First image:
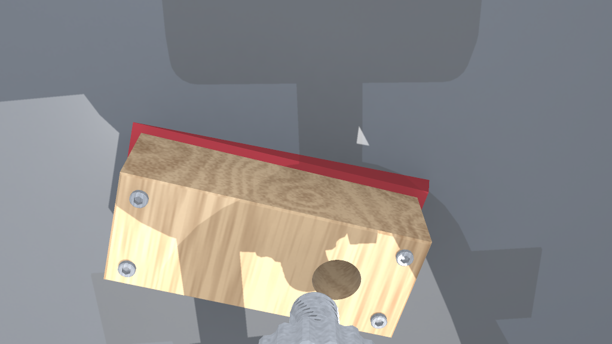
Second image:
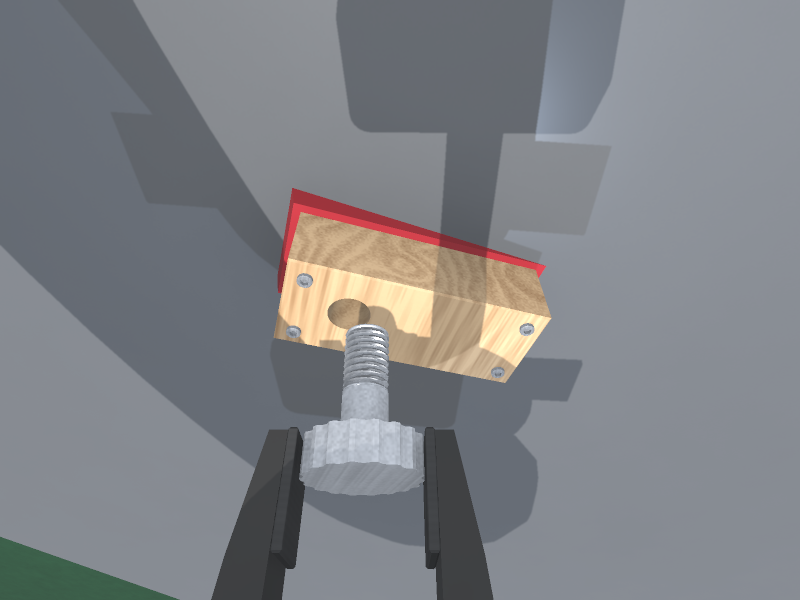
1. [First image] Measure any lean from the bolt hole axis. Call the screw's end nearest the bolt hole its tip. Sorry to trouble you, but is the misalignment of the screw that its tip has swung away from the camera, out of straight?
Yes

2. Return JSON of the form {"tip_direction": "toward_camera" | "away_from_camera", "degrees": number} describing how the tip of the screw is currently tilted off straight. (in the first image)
{"tip_direction": "away_from_camera", "degrees": 13}

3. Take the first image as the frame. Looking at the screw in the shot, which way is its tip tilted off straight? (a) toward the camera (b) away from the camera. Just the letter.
b

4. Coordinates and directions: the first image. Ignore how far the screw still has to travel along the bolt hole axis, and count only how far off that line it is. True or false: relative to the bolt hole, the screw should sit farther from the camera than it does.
False

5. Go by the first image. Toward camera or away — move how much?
2.0 mm toward the camera.

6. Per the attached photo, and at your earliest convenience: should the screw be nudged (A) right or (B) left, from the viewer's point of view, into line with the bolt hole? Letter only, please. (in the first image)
A

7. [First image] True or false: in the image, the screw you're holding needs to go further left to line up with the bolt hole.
False

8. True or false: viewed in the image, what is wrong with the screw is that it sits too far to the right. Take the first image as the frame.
False
